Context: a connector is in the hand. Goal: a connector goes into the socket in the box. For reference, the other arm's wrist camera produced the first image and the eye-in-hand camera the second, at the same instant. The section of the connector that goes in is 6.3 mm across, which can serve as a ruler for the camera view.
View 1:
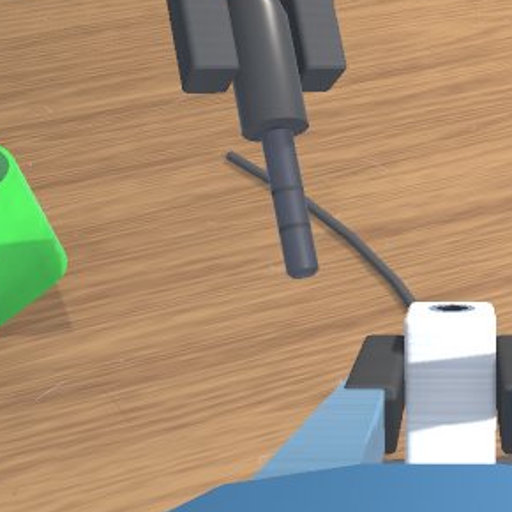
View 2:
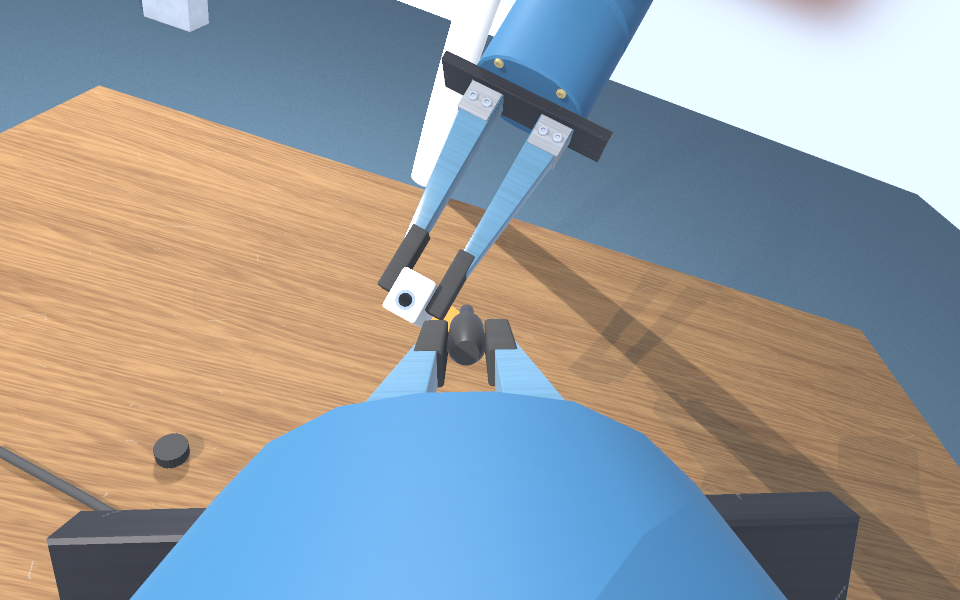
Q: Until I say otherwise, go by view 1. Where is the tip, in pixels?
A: [303, 276]

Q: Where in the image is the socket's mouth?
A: [452, 308]

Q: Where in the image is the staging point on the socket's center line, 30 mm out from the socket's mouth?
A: [451, 161]

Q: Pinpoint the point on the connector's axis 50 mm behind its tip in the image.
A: [257, 36]

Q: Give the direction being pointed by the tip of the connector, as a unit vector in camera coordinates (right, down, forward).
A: [0.21, 0.97, -0.13]

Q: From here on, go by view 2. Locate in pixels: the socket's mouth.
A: [405, 299]

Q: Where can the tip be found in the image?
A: [466, 310]

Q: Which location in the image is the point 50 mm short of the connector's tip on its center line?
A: [466, 343]

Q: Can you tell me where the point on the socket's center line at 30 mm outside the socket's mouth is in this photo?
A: [391, 290]

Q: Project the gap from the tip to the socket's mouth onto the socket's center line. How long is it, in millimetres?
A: 7.9 mm

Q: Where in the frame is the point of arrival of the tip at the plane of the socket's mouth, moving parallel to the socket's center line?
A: [467, 312]

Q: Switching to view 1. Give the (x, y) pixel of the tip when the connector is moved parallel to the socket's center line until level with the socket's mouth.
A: [304, 316]

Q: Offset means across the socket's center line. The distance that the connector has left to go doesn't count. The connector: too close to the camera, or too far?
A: Too close

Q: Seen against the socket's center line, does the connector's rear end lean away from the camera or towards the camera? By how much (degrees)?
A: away, 17°

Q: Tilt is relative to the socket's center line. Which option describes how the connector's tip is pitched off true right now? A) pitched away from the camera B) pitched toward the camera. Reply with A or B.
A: B

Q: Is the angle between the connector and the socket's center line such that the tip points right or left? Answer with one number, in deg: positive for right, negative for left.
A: 11

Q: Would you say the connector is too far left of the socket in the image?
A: Yes

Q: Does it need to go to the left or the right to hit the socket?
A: right
